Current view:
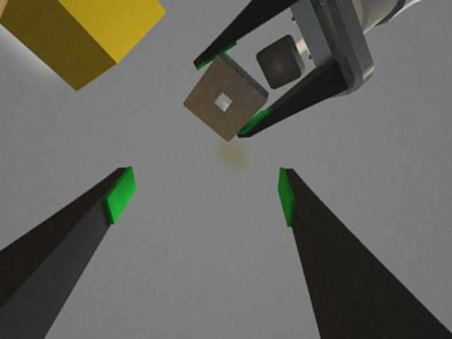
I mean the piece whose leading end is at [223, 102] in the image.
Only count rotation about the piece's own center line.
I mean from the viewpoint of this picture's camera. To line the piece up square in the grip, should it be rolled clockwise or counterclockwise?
Clockwise
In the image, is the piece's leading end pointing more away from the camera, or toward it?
Toward
